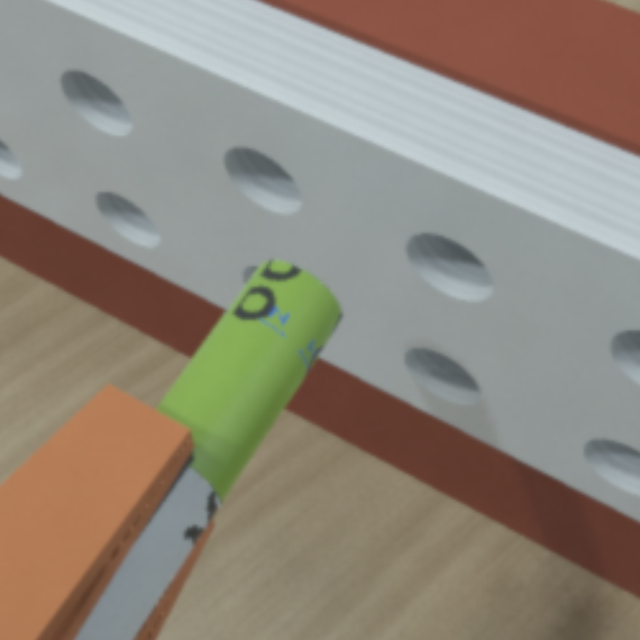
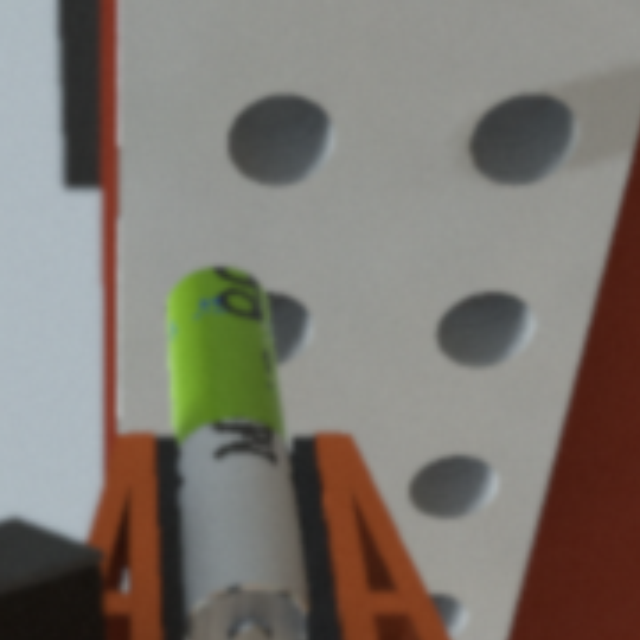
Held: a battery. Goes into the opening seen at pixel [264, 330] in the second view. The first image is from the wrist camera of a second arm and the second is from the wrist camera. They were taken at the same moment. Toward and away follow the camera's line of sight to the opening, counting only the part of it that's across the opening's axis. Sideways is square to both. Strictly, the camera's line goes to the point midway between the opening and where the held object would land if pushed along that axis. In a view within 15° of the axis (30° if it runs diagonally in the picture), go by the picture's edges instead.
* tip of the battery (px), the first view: (302, 291)
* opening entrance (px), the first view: (262, 180)
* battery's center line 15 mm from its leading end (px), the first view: (223, 404)
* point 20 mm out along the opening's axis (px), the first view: (165, 304)
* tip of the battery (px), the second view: (216, 305)
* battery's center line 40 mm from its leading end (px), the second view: (245, 594)
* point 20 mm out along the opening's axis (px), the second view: (278, 449)
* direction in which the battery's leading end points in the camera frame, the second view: [-0.01, -0.68, 0.73]
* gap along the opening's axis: 15 mm
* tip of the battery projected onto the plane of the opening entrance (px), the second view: (209, 222)
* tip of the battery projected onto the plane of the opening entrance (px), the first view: (369, 195)

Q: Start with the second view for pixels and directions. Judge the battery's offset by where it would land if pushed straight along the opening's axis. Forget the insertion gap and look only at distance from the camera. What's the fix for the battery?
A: Move it away from the camera.

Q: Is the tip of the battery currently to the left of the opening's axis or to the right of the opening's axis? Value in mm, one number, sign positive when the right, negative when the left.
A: -5

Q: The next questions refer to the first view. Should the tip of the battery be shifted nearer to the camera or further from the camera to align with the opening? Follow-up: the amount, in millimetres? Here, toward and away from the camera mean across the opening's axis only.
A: further, 12 mm

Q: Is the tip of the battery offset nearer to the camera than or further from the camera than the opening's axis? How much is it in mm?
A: nearer, 12 mm
